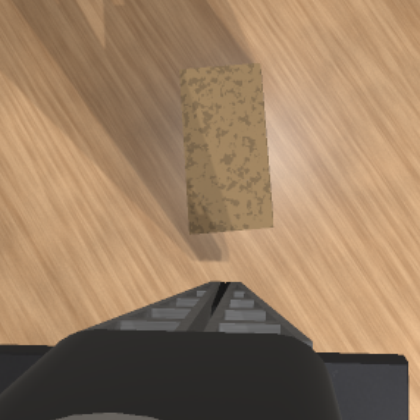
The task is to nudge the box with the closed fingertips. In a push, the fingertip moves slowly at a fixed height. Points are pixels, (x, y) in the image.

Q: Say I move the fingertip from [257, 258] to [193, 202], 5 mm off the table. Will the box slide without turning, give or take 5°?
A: No
